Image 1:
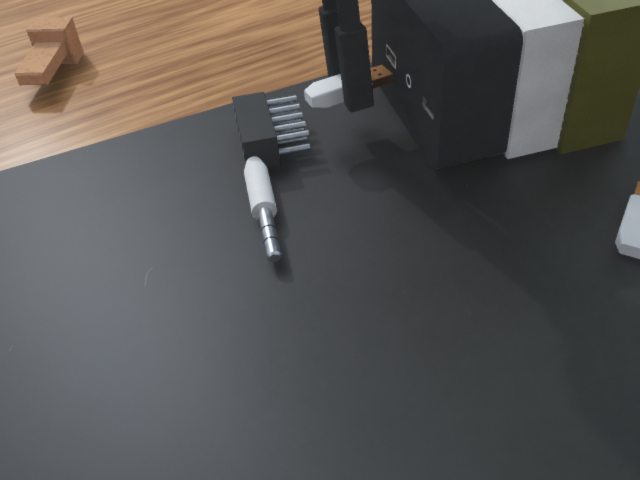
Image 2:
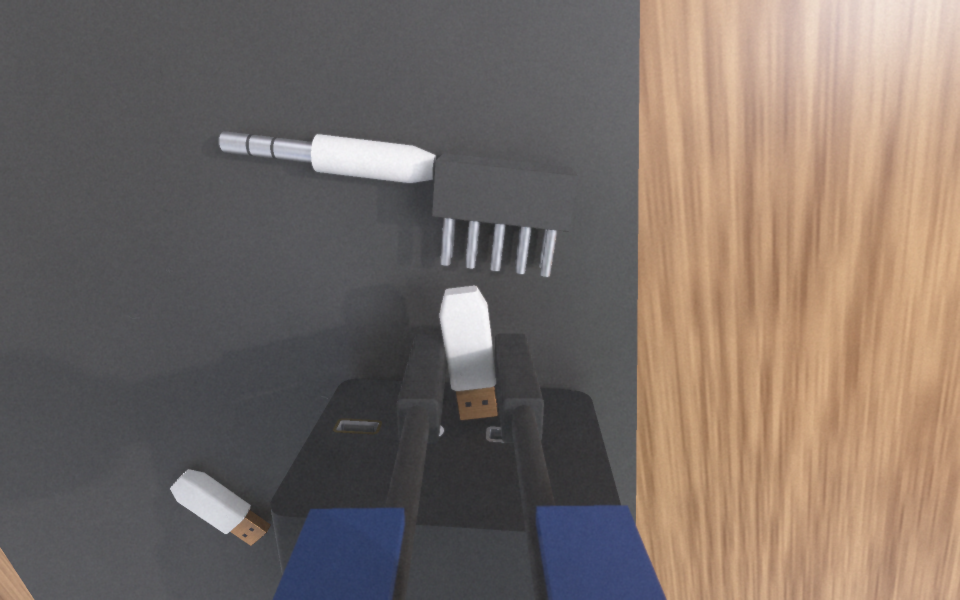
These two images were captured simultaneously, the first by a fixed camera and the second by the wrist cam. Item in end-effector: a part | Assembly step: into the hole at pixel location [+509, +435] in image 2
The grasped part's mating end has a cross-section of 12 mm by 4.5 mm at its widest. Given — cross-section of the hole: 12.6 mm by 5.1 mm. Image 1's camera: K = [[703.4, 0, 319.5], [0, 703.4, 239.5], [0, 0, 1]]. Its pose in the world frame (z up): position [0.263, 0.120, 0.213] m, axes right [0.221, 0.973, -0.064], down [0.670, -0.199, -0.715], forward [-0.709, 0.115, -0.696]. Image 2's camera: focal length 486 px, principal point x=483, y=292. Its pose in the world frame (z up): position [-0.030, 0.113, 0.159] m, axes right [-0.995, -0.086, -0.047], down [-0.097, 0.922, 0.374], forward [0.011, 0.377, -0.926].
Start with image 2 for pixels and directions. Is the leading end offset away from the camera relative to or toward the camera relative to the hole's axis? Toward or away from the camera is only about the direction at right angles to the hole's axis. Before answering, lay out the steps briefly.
Image 2: leading end at x=478, y=414, hole at x=509, y=435
Image 1: leading end at x=387, y=73, hole at x=390, y=56
Let g be the gap along the axis, d the offset away from image 2's camera, and s the offset to the right in image 2
s ≈ -10.2 mm
In image 2 it looks 5.5 mm out along the axis: 0.79 g + 0.62 d + 0.02 s = 5.5
In image 1 it looks 7.6 mm across the axis (down is positive): 0.85 d - 0.52 s = 7.6
Solving: g = 5.1 mm, d = 2.7 mm
Final answer: away

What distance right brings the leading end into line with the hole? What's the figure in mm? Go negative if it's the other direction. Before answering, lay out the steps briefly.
Leading end at x=478, y=414, hole at x=509, y=435
Gap along the axis ≈ 5.3 mm
Pushed straight in, it lands at x=478, y=427
Its miss has a component of 31.3 px left
Scale that way ≈ 3.09 px/mm
Offset = 31.3 / 3.09 = 10.1 mm
Final answer: 10.1

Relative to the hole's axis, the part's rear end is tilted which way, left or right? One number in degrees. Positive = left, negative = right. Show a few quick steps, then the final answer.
Leading end at x=478, y=414
30 mm back along its center line: x=466, y=330
If it were straight, that would be at x=481, y=331
The difference has a component of 15.2 px left
At about 3.32 px/mm, that's 15.2 / 3.32 = 4.6 mm
Its rear end leans asin(4.6 / 30) = 9° that way, so its leading end points right
Final answer: 9
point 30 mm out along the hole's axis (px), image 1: x=333, y=68
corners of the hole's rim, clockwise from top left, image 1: x=386, y=45, x=395, y=57, x=395, y=67, x=386, y=55
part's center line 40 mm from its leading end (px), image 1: x=314, y=96
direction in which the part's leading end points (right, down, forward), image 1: [0.91, -0.34, 0.25]
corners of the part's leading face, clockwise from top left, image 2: x=460, y=412, x=496, y=408, x=497, y=416, x=460, y=420
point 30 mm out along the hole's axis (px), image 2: x=514, y=352
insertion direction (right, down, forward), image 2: [-0.03, 0.93, 0.38]
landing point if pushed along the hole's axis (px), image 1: x=397, y=71

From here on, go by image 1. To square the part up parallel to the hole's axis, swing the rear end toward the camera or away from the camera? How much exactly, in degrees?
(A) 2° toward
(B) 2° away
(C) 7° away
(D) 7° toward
C

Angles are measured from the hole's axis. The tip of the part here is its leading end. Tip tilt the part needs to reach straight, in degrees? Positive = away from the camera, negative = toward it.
-7°
